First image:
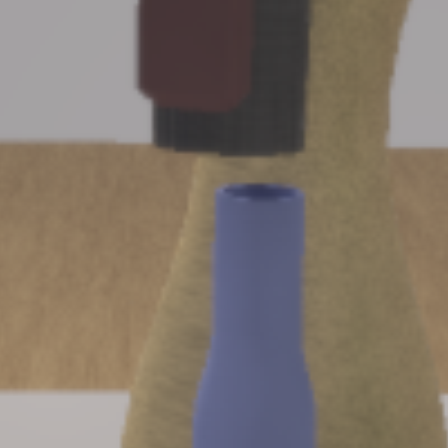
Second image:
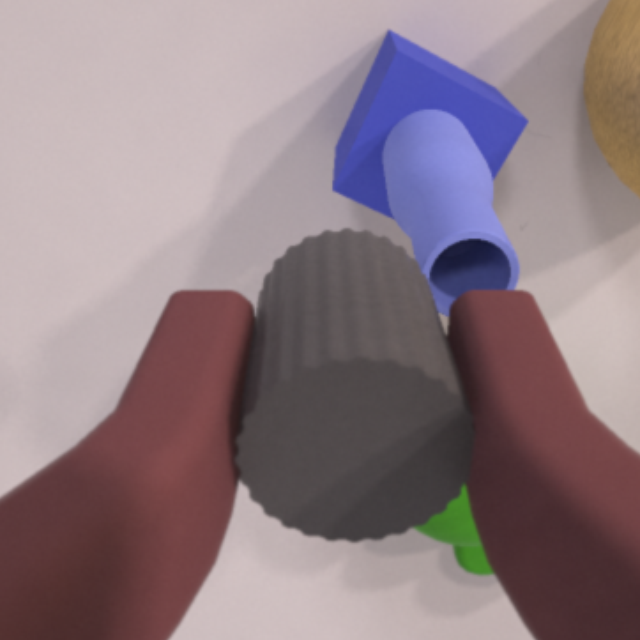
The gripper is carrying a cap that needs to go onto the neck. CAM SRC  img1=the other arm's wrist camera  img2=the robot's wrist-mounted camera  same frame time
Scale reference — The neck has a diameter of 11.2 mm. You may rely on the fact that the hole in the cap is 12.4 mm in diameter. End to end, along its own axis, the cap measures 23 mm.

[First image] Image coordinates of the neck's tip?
(260, 191)
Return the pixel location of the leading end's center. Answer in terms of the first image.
(228, 146)
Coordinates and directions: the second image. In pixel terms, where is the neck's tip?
(469, 277)
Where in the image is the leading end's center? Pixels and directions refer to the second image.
(345, 311)
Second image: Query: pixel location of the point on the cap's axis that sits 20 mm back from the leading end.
(355, 435)
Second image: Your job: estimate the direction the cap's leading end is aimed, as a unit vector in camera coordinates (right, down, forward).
[-0.05, -0.56, 0.83]
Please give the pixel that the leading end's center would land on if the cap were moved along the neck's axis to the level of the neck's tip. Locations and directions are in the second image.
(345, 277)
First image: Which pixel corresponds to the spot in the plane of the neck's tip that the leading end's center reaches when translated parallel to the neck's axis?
(227, 212)
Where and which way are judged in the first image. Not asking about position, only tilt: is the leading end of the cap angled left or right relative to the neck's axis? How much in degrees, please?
left, 1.0 deg
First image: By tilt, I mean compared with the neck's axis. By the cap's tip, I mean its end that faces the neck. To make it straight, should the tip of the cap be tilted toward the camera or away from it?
The tip should be tilted 2.7° away from the camera.
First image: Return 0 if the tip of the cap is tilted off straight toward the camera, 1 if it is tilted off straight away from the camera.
0
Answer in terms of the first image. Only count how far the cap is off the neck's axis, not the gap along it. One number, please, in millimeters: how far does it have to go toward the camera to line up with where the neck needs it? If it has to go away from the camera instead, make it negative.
-13.4 mm
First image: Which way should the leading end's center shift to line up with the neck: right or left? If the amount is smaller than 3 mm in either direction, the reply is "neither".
right
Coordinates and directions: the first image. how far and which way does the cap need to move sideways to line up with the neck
3.9 mm right
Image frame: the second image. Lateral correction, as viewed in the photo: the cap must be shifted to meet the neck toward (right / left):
Right
